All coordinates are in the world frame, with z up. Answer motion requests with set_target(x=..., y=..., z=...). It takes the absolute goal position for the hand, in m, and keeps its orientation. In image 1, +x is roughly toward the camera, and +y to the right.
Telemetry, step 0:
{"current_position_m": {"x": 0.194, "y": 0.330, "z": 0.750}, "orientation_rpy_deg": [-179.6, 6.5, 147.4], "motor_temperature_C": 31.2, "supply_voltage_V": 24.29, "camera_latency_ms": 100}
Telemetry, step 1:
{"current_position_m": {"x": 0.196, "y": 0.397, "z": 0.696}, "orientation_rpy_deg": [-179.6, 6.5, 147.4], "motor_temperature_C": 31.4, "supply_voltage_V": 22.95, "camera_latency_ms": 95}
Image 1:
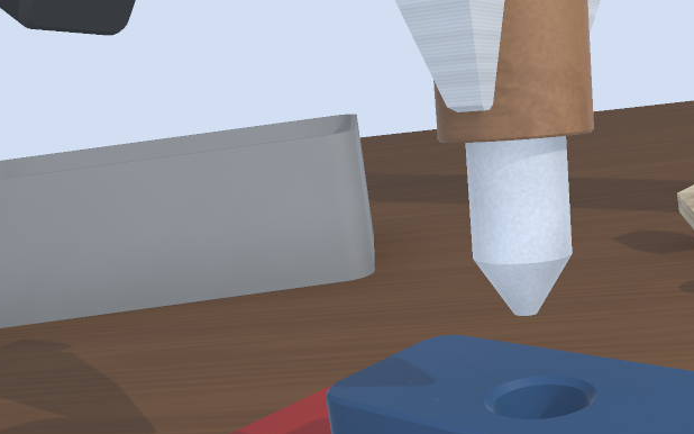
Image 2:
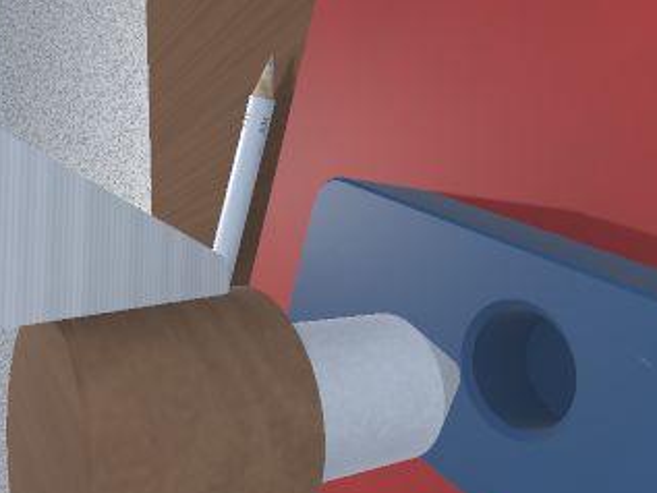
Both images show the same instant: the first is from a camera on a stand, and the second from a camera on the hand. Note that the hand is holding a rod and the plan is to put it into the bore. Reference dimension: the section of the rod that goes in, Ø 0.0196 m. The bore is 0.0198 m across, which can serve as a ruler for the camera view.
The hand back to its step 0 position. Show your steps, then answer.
Now at {"x": 0.196, "y": 0.397, "z": 0.696}
Move by {"x": -0.002, "y": -0.067, "z": 0.054}
x: 0.196 - 0.002 = 0.194
y: 0.397 - 0.067 = 0.330
z: 0.696 + 0.054 = 0.750
Answer: set_target(x=0.194, y=0.330, z=0.750)

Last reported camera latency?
95 ms
